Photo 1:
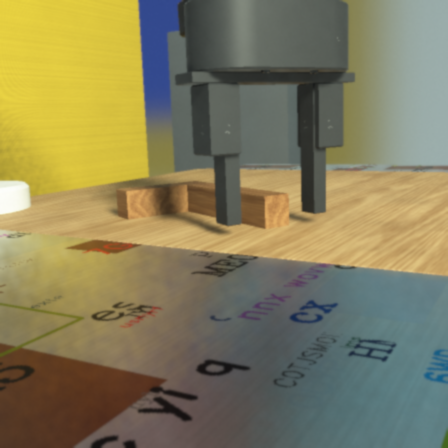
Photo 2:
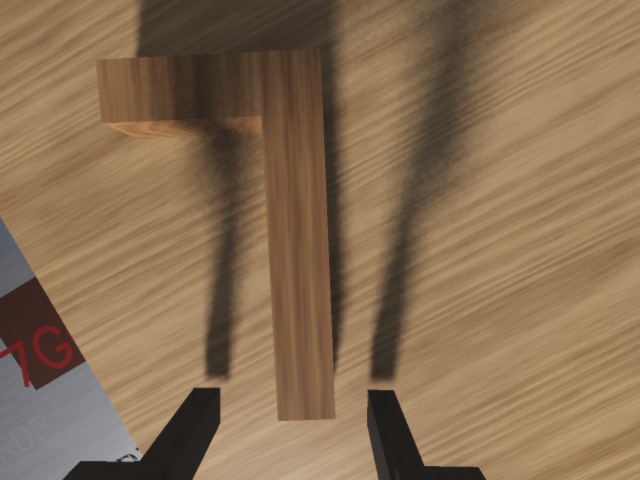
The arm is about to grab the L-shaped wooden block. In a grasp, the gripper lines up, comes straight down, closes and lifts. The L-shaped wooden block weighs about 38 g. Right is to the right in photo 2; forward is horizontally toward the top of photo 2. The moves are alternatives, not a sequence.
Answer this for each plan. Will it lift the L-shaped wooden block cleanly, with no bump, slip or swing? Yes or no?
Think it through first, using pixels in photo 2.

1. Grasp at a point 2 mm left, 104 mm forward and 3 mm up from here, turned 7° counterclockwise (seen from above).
Open fingertips: (205, 124) and (364, 106)
Their height above the table: 10 mm
Way in: a finger hits the L-shaped wooden block at (192, 119).
Answer: No

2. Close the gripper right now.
Open fingertips: (220, 404) and (367, 406)
Their height above the table: 7 mm
Way in: clear.
The fingers overlap it by 13 mm from their tips.
Width at the pads: 18 mm
Once gripped, the pads press on it head-on.
Weight: about 38 g
Center of mass: (268, 199), 73 mm horizontally from the middle of where it's gripped
The pads can hold that.
Answer: Yes

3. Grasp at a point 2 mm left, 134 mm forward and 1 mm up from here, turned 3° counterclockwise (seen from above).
Open fingertips: (203, 26) and (364, 17)
Their height above the table: 8 mm
Way in: clear.
Between the pads: nothing. They close 8 mm to the side of it.
Answer: No
